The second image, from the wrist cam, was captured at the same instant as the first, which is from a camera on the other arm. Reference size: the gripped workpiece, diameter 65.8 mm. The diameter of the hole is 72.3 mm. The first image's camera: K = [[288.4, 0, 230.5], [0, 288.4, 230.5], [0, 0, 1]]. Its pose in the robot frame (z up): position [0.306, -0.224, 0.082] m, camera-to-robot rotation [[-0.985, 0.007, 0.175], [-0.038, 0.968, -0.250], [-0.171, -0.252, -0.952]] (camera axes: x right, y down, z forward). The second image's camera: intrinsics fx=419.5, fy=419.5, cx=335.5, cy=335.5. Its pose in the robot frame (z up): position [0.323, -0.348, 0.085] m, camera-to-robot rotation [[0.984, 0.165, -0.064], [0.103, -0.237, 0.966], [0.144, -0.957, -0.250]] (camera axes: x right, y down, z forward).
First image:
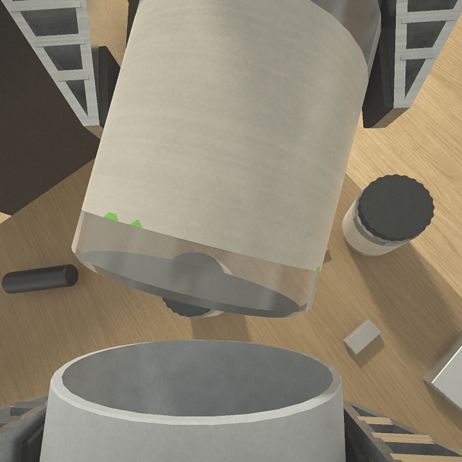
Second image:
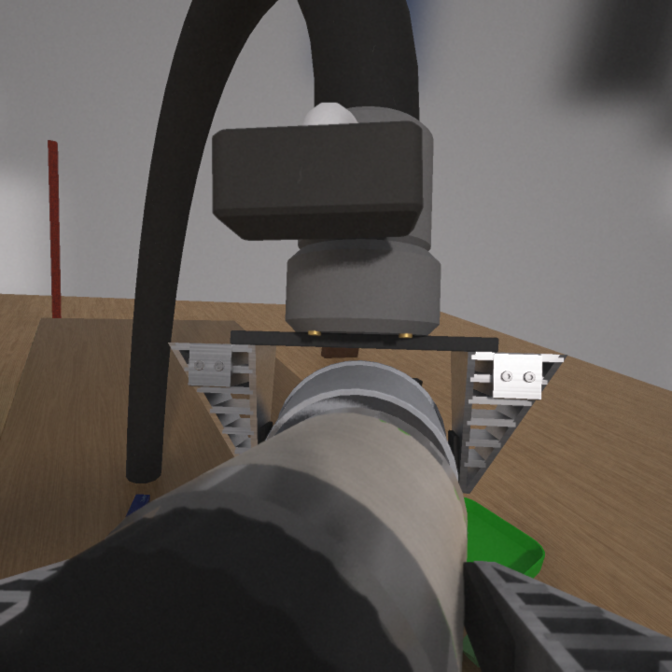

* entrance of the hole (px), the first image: (202, 362)
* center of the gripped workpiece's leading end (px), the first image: (195, 278)
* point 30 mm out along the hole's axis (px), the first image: (207, 260)
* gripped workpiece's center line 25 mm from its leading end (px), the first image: (217, 194)
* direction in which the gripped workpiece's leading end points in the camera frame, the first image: [-0.25, 0.97, -0.03]
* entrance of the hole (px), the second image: (355, 486)
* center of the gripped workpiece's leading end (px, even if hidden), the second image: (359, 509)
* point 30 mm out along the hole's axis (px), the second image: (350, 538)
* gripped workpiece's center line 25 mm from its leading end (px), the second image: (334, 548)
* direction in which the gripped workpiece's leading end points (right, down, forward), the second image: [0.32, -0.02, 0.95]
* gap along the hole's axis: 24.3 mm
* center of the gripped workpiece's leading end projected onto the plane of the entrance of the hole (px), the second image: (362, 471)
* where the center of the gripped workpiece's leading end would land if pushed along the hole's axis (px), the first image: (191, 368)
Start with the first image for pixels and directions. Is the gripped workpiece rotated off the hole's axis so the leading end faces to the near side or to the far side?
far side
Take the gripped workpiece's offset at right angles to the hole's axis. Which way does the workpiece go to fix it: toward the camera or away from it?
Away from the camera, 5.9 mm.
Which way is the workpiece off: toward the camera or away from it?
Toward the camera, 5.9 mm.
